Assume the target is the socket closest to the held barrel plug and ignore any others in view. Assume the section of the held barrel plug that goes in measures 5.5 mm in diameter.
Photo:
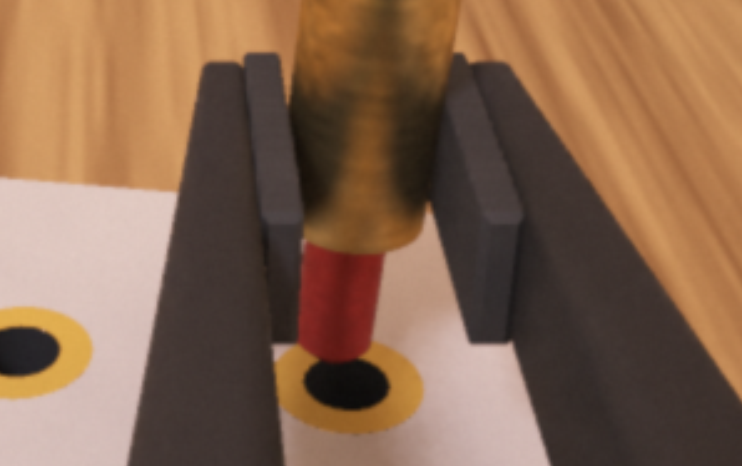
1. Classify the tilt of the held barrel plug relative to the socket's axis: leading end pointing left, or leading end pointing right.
Left

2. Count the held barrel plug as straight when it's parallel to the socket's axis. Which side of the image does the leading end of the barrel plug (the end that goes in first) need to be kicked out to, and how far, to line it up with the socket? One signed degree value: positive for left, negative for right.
-4°

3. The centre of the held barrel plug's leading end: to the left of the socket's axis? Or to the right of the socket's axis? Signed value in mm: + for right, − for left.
-1.3

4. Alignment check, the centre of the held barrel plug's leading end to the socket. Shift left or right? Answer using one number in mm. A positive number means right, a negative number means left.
1.3

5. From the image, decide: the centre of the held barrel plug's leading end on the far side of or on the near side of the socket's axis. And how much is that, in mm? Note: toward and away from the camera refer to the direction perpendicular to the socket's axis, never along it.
0.0 mm

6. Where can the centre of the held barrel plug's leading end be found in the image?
(330, 345)

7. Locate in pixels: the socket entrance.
(346, 383)

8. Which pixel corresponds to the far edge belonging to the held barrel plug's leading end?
(332, 329)

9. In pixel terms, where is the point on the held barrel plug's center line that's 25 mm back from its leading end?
(377, 24)

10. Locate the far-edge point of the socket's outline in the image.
(348, 356)

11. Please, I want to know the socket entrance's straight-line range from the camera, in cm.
11.7 cm

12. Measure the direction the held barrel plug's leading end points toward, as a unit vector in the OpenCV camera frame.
[-0.07, 0.89, 0.46]

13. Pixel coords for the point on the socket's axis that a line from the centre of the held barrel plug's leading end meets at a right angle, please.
(349, 347)

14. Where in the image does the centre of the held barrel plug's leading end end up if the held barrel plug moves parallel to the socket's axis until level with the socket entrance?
(328, 381)

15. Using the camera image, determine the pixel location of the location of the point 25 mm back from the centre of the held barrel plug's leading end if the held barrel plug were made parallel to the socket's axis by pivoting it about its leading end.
(350, 23)

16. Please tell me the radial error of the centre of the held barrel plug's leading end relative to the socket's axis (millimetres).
1.3 mm
